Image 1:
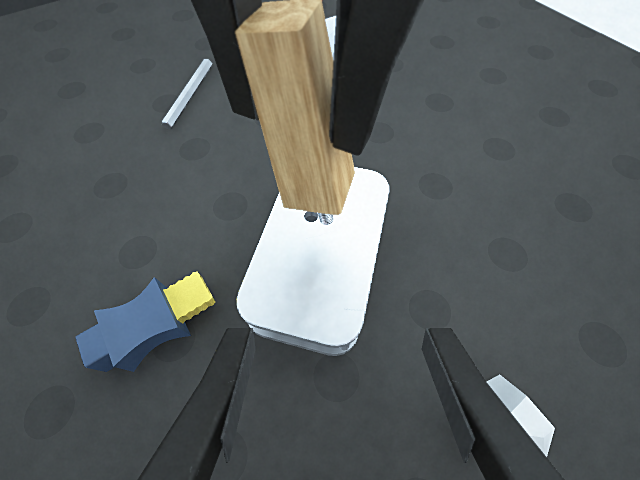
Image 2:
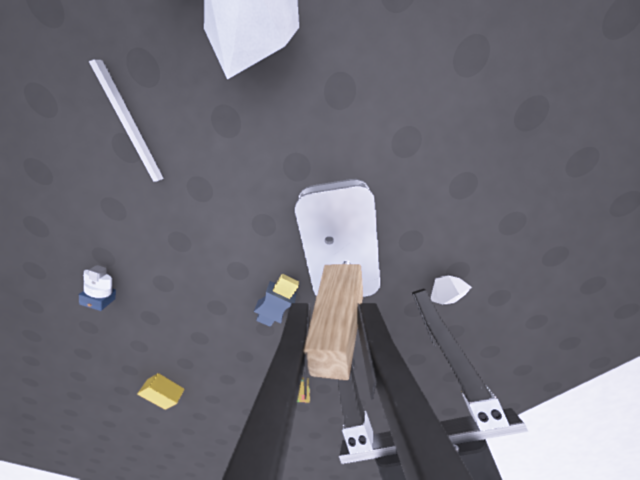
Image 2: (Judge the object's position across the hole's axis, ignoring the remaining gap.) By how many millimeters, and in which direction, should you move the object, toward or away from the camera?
10 mm toward the camera
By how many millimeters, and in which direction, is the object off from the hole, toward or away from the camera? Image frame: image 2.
10 mm away from the camera
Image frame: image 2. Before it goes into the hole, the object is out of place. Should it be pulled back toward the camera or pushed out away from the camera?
Pulled back
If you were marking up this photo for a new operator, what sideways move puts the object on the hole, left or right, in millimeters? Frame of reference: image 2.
Left, 11 mm
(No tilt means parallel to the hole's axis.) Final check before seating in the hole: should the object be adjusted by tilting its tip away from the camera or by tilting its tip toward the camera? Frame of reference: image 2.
It should be adjusted by tilting its tip 2° toward the camera.
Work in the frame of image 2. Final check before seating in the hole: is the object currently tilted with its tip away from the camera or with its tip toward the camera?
It is tilted with its tip 2° away from the camera.
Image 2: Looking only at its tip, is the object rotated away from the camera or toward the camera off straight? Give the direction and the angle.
Away from the camera, 2°
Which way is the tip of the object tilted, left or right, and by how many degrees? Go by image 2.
Right, 10 degrees
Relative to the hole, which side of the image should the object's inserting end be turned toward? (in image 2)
Left
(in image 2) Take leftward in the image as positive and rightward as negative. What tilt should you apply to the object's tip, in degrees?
10°
